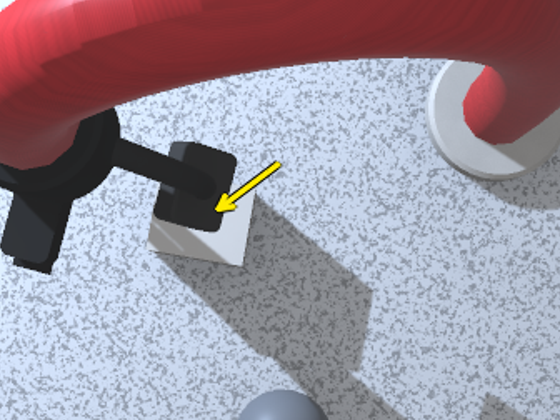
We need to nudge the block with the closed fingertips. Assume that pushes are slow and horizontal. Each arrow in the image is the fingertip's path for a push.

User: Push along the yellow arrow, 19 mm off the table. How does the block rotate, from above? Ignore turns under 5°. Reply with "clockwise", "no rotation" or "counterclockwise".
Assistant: clockwise
